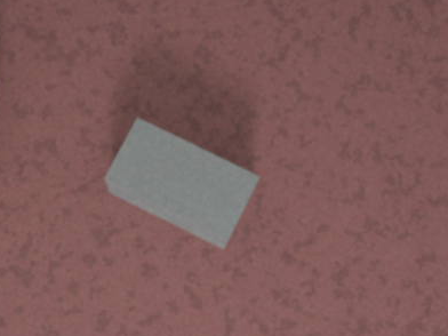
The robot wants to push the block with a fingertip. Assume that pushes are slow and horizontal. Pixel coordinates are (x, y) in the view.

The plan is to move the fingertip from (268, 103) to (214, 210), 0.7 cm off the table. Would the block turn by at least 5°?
Yes.

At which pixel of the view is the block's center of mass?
(181, 185)
